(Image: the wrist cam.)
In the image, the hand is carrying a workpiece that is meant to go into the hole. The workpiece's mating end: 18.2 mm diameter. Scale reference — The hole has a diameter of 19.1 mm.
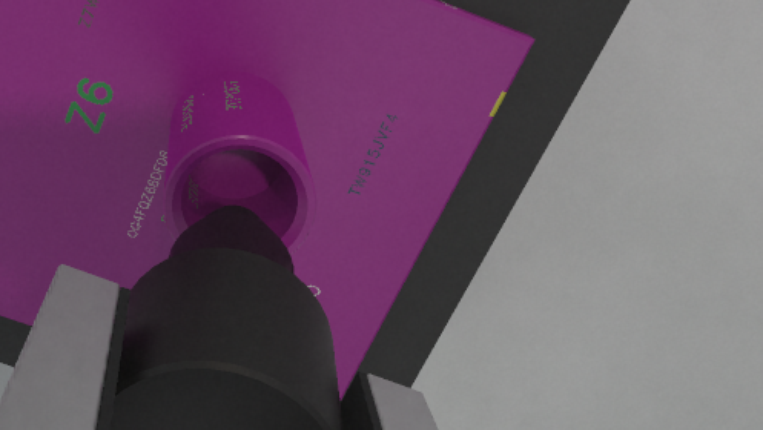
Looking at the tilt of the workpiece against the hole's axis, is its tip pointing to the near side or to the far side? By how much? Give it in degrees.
Far side, 3 degrees
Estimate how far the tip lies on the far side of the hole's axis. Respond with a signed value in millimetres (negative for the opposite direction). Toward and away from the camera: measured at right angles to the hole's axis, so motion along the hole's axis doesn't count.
2
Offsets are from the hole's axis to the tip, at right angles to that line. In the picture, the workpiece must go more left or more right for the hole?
More right
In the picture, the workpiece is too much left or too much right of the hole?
Too much left
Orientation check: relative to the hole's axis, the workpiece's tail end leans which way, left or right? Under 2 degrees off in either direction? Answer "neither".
Left
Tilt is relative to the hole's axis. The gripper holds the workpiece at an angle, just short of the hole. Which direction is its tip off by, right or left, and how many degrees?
Right, 5 degrees
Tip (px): x=233, y=234
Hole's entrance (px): x=239, y=207
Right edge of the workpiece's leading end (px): x=265, y=233
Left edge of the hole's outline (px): x=180, y=211
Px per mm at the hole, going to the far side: 5.6
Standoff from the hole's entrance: 5 mm
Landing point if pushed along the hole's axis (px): x=232, y=218
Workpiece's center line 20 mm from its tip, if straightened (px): x=240, y=317
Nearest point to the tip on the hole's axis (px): x=240, y=222
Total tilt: 6 degrees
